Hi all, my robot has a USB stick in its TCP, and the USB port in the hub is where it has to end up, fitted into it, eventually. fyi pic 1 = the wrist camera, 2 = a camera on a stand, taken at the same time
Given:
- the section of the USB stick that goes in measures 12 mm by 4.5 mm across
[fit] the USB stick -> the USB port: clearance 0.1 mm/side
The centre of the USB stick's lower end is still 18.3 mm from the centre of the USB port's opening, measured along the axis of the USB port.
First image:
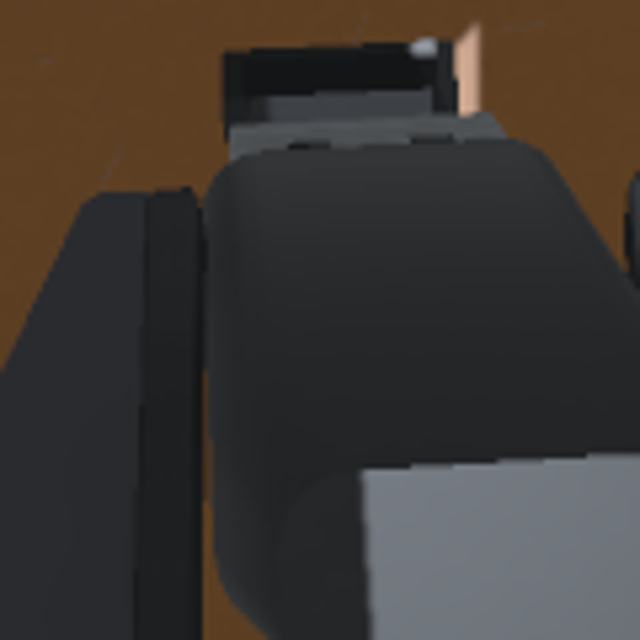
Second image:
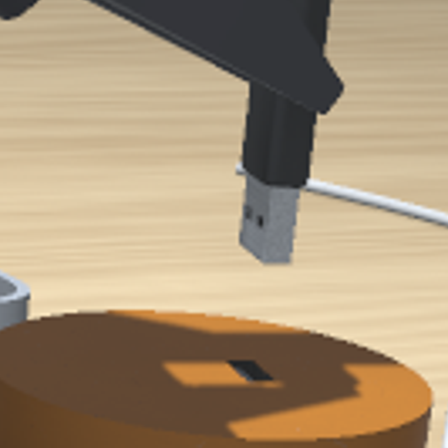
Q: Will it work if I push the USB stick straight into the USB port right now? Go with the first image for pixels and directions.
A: Yes. It's lined up and straight, so guide it straight in.
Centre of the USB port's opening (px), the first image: (340, 91)
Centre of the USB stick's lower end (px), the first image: (363, 169)
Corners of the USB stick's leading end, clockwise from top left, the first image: (228, 124), (494, 111), (498, 213), (231, 227)
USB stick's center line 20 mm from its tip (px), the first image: (400, 282)
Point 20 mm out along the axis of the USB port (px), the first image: (366, 176)
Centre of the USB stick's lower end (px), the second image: (264, 254)
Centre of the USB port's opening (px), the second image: (250, 371)
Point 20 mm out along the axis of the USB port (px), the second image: (265, 243)
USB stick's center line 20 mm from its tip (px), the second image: (280, 124)
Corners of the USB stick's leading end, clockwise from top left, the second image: (237, 244), (265, 244), (291, 265), (262, 264)
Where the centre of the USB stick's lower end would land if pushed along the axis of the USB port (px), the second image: (250, 371)
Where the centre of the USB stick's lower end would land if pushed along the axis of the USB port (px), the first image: (339, 92)
